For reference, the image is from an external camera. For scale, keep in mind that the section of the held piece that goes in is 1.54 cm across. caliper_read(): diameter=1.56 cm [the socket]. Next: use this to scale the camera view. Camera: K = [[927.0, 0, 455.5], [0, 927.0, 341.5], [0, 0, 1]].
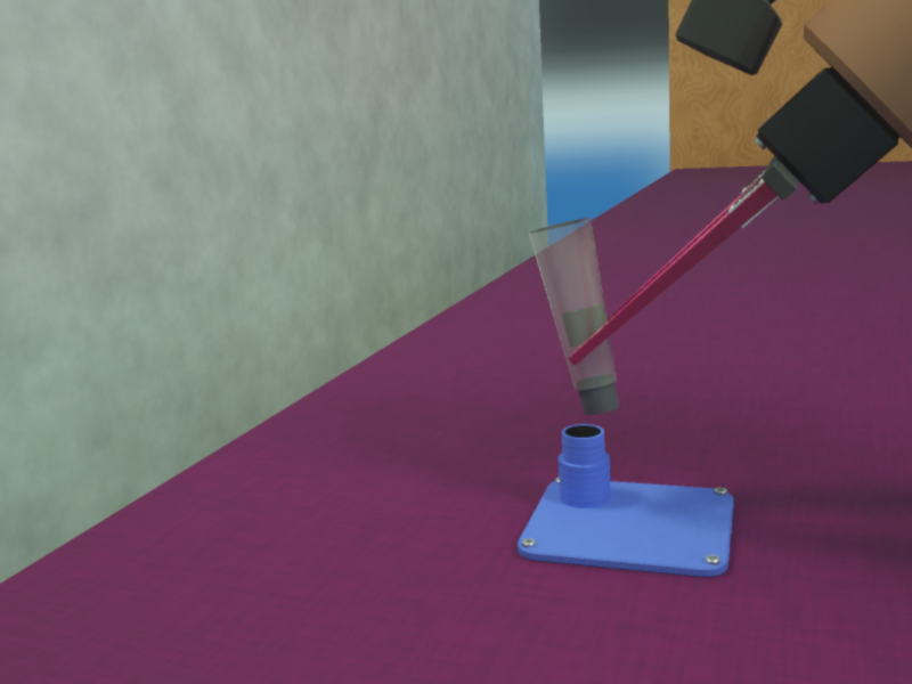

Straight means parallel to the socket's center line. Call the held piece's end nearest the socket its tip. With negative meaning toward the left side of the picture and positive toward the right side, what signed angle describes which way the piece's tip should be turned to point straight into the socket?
-11°
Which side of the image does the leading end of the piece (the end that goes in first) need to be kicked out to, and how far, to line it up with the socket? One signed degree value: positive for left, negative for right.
11°
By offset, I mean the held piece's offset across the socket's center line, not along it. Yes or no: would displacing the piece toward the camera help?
No
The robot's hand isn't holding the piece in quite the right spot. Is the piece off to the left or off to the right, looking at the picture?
It's off to the right.
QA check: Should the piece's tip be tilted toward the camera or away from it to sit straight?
The tip should be tilted 11° away from the camera.
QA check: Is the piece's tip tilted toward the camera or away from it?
The tip is tilted 11° toward the camera.
